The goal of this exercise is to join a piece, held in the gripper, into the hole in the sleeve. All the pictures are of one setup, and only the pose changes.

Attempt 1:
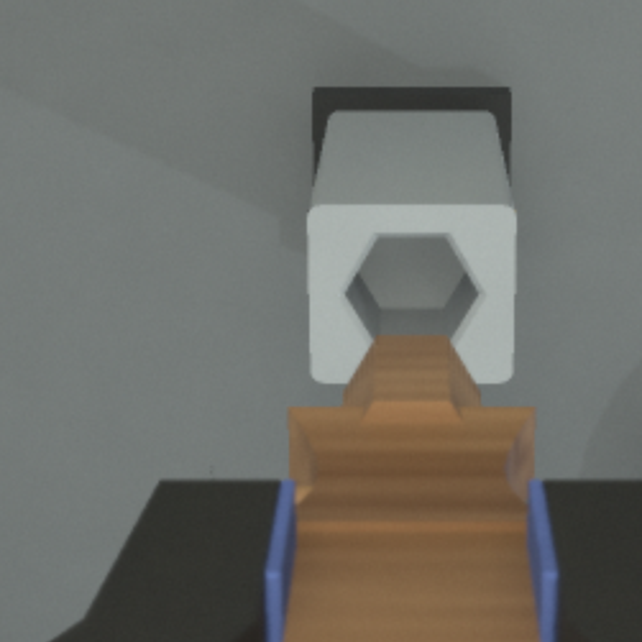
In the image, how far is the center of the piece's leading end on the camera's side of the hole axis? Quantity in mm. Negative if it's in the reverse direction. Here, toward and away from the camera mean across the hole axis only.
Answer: 0.0
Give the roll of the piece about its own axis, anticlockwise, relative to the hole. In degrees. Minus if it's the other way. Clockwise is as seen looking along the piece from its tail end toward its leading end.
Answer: 0
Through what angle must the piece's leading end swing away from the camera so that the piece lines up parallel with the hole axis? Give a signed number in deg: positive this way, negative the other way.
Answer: 0
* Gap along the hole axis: 33.2 mm

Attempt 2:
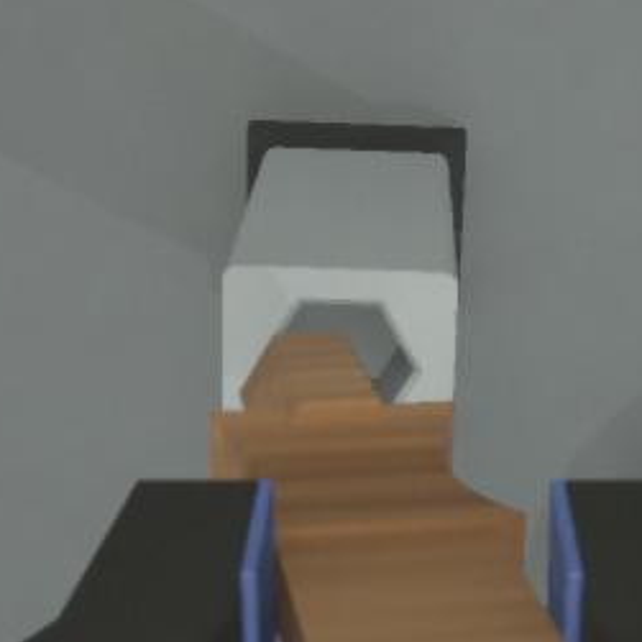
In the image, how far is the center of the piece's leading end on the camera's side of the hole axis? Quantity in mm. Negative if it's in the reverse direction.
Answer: 0.3
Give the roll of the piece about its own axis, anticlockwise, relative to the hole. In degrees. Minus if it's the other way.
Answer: 1
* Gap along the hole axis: 7.7 mm

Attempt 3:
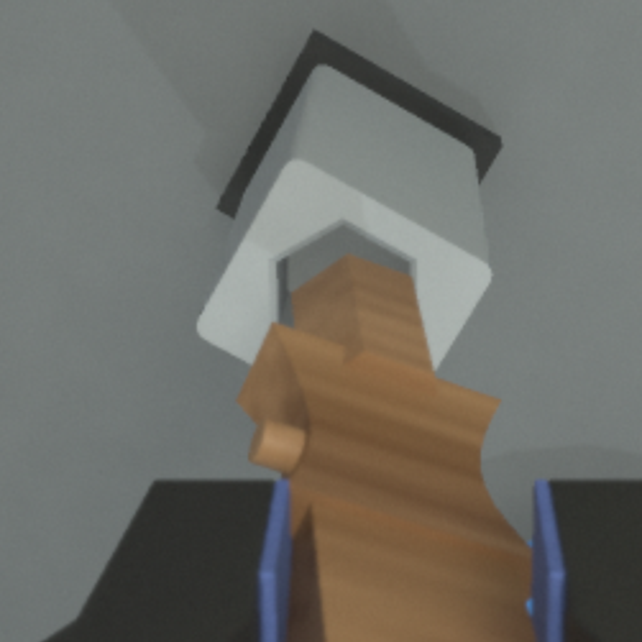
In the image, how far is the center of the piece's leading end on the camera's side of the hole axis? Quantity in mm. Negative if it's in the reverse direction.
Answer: 1.9
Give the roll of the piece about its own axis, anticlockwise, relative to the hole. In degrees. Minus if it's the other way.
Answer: 6
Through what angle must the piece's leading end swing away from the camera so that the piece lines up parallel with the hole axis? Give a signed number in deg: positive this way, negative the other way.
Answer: 10
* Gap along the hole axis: 9.2 mm

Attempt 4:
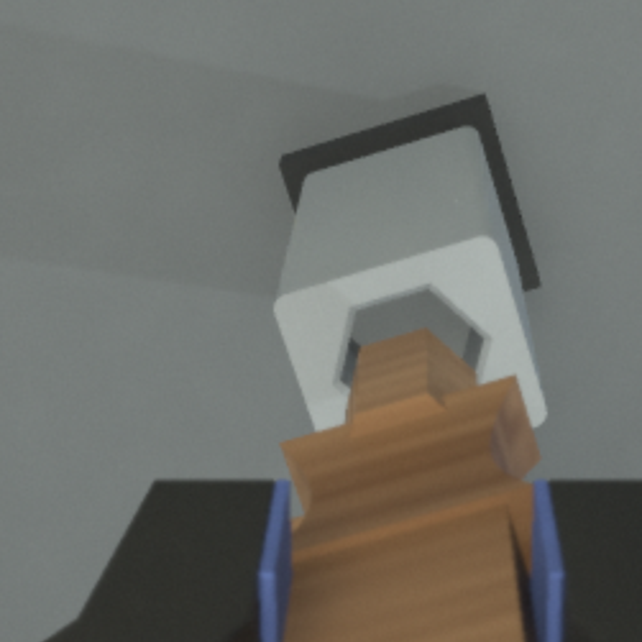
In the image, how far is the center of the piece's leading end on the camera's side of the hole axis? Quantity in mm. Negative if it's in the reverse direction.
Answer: 0.0
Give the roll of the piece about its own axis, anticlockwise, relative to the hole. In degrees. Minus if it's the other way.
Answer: 0
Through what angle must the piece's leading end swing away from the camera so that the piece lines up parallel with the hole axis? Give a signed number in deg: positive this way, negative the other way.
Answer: 0
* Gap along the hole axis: 8.5 mm

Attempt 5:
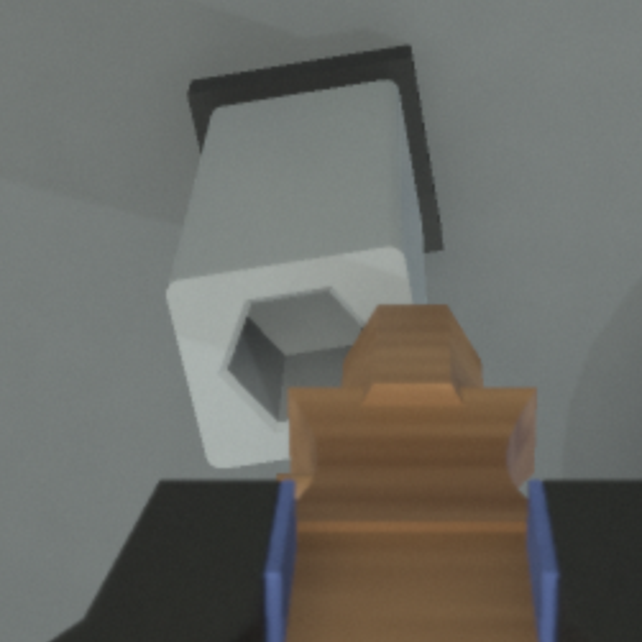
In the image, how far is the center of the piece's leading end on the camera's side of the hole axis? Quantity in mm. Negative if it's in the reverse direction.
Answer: 2.2
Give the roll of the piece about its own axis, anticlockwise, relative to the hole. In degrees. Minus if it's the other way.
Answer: -9
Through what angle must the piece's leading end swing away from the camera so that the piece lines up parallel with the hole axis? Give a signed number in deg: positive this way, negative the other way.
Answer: -3
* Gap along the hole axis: 3.1 mm

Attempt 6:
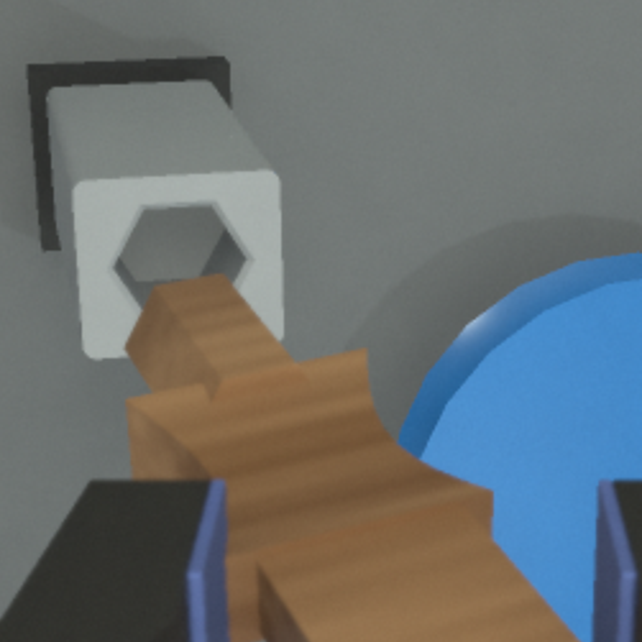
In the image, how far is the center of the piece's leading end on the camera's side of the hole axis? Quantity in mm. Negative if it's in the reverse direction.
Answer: 6.5
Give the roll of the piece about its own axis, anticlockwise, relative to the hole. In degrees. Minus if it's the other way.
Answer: 3
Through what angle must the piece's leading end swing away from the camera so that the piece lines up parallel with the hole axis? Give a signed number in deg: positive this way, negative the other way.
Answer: 12
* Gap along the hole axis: 41.3 mm

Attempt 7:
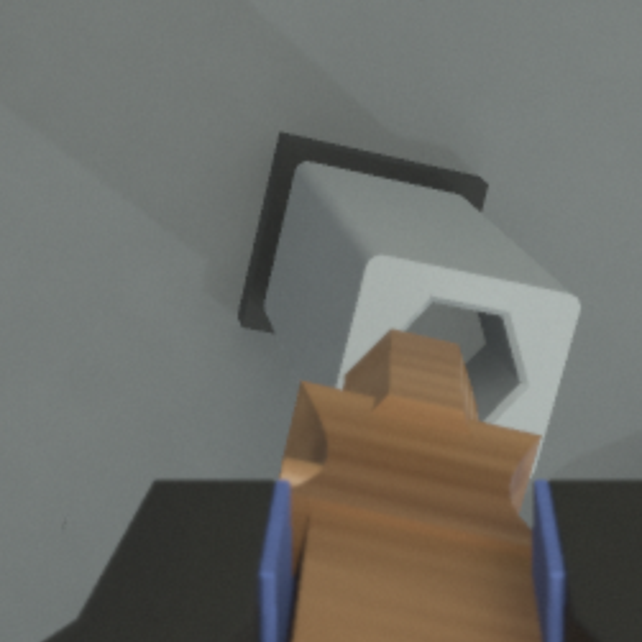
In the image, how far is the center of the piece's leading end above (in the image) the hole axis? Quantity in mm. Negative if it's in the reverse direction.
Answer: 2.0
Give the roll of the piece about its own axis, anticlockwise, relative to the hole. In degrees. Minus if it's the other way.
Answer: 1
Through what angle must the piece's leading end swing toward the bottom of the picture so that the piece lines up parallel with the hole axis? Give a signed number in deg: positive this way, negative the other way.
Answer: 2
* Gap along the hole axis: 11.7 mm

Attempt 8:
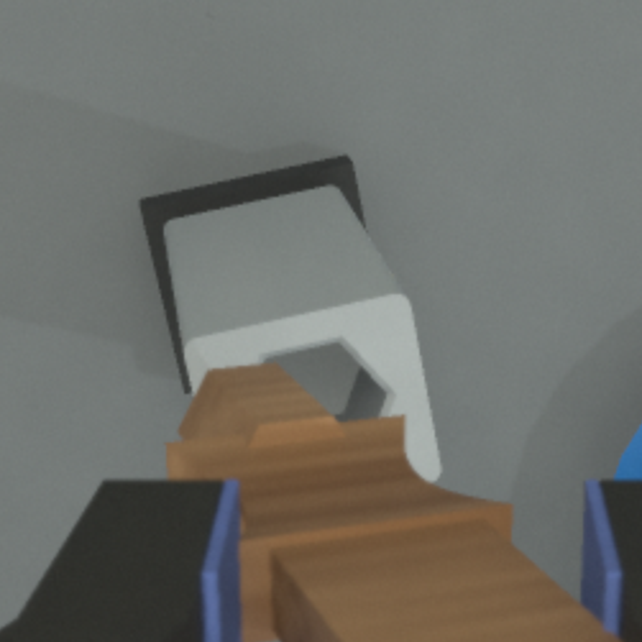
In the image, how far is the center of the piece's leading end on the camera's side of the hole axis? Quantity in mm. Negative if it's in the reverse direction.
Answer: 4.9
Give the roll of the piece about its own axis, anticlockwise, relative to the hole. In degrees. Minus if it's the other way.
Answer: -10
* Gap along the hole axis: 9.5 mm
